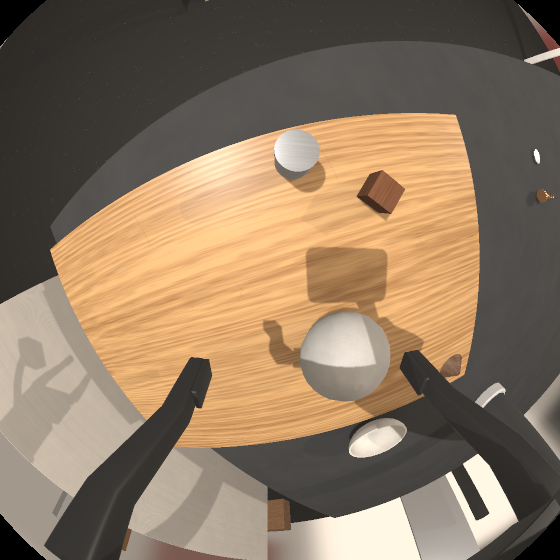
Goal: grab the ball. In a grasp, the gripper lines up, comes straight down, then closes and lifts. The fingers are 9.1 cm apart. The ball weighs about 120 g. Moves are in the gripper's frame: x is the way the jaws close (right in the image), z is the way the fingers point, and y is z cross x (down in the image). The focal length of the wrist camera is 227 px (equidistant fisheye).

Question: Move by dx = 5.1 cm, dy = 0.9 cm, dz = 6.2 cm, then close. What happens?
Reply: A finger catches its edge, and pushes it aside.

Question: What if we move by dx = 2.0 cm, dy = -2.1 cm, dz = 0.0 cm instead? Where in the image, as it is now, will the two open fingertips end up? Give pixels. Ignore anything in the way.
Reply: (253, 329) and (443, 320)

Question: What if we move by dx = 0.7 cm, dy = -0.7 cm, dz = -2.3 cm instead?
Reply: (213, 393) and (441, 375)
